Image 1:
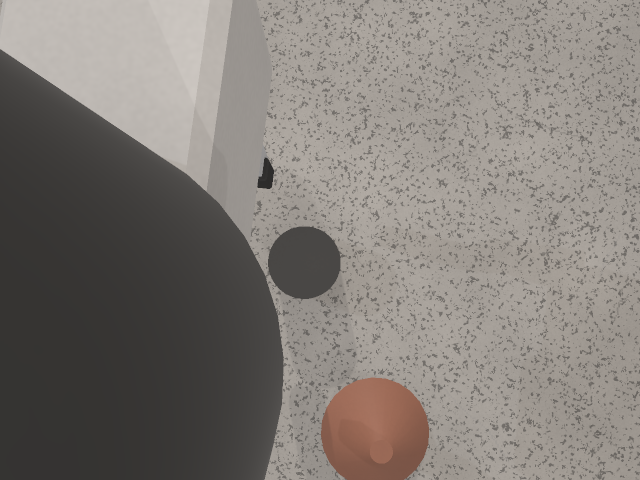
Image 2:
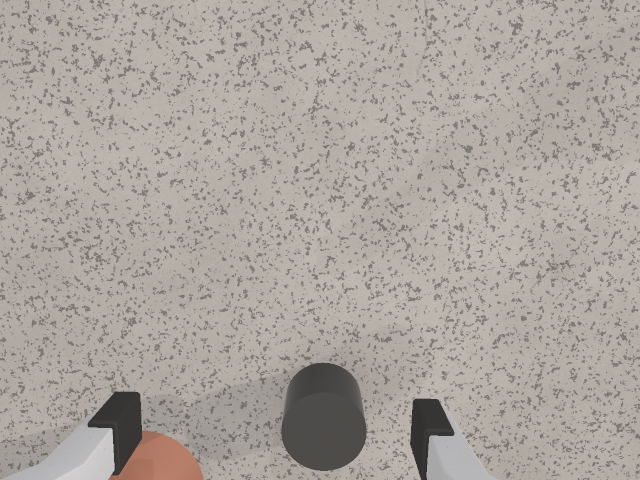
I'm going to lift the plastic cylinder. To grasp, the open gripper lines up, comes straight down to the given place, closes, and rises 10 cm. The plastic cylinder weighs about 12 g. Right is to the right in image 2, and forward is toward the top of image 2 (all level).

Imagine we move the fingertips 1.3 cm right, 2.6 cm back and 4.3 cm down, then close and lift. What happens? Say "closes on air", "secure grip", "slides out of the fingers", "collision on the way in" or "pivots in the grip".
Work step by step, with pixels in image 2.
Open fingertips: (224, 418) and (421, 422)
Their height above the table: 0.6 cm
Way in: clear.
The fingers overlap it by 1.7 cm from their tips.
Width at the pads: 2.7 cm
Once gripped, the pads press on it head-on.
Weight: about 12 g
Center of mass: (323, 413), 0.6 cm horizontally from the middle of where it's gripped
The pads can hold that.
Answer: secure grip
